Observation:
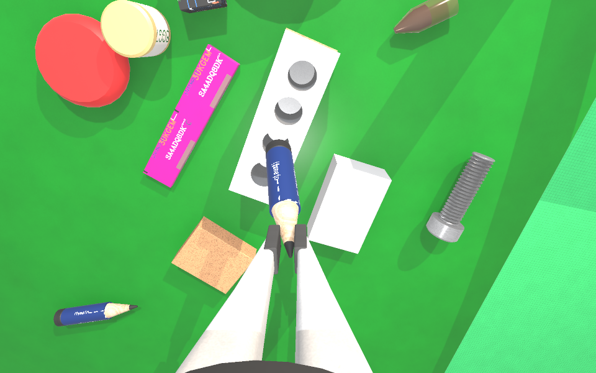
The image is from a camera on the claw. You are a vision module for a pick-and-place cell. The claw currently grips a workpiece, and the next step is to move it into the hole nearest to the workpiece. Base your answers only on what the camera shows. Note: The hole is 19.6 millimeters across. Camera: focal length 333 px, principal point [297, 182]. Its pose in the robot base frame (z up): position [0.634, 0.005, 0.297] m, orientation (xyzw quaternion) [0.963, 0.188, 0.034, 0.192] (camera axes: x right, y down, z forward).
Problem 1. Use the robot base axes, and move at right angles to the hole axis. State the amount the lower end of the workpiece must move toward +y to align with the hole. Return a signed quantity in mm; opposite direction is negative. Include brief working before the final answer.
Move to the right ≈ -2.6 mm, along [0.99, 0.15, 0.00]
Move away from the viewer ≈ -2.3 mm, along [0.15, -0.99, 0.00]
y: -2.6 × 0.15 + -2.3 × -0.99 = 1.9 mm
Answer: 1.9
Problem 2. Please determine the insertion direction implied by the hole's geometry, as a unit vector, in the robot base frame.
[0.00, 0.00, -1.00]
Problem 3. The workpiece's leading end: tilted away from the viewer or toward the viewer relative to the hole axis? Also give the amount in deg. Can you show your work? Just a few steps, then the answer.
Leading end at [278, 149]
50 mm back along its center line: [283, 198]
If it were straight, that would be at [273, 174]
The difference has a component of 23.5 px away from the viewer
At about 1.55 px/mm, that's 23.5 / 1.55 = 15.2 mm
Its tail end leans asin(15.2 / 50) = 18° that way, so its leading end points toward the viewer
Answer: Toward, 18 deg
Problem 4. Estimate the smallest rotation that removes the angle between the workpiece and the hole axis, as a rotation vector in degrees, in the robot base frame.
[-16, -14, 0]
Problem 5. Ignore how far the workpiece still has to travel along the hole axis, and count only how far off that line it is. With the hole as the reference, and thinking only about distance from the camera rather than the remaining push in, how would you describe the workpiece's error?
Further from the camera than the target
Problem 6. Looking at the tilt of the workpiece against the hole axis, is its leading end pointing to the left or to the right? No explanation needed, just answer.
Left
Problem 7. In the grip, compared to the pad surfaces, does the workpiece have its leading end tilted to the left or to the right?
Left
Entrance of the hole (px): [275, 144]
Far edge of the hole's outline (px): [272, 156]
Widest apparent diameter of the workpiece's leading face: 23 px
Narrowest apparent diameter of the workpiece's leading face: 18 px
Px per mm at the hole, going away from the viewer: 1.3
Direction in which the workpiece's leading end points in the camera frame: [-0.11, -0.67, 0.73]
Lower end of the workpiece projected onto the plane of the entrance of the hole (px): [278, 147]
